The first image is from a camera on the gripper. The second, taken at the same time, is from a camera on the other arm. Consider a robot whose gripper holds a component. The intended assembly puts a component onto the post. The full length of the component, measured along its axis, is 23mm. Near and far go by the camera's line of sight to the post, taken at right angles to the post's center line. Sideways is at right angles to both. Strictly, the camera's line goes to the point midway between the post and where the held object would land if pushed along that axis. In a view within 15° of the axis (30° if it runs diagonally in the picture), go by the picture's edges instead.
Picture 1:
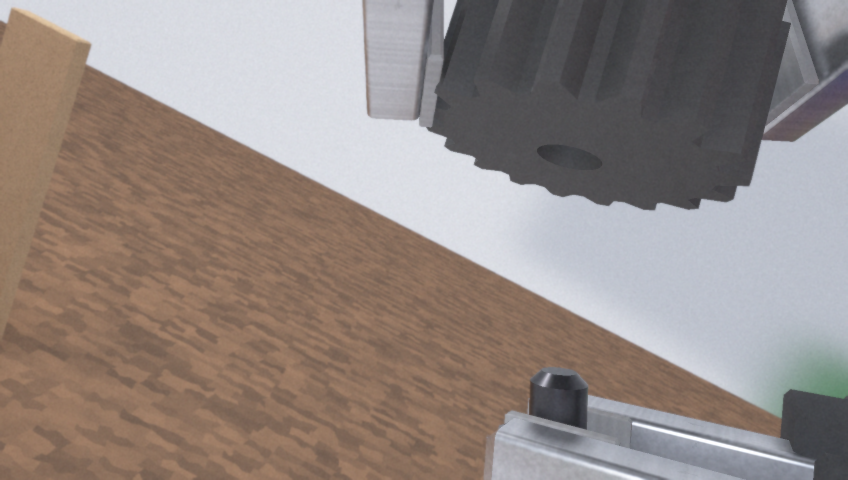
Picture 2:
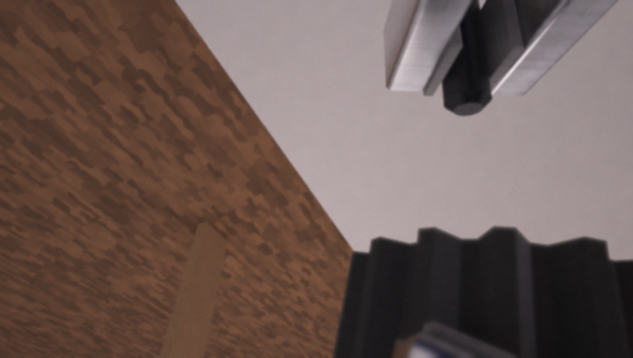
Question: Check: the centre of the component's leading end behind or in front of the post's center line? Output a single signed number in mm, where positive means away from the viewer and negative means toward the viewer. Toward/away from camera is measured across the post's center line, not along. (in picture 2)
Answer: -0.2
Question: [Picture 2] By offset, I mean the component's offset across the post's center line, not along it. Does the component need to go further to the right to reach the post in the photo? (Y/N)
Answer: N
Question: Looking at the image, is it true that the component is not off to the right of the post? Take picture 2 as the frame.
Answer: No
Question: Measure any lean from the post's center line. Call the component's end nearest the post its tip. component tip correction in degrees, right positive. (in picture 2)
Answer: -6
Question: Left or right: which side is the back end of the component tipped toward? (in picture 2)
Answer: Left
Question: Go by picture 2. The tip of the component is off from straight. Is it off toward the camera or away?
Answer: away
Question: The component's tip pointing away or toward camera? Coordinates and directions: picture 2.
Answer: away
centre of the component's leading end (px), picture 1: [568, 157]
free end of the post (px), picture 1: [559, 371]
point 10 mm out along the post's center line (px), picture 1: [561, 307]
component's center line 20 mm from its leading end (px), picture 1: [602, 42]
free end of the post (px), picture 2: [468, 109]
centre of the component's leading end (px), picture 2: [497, 290]
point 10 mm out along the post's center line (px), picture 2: [473, 157]
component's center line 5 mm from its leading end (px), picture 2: [497, 321]
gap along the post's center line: 33.7 mm
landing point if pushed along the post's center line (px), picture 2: [475, 108]
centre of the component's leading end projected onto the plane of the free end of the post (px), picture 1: [562, 373]
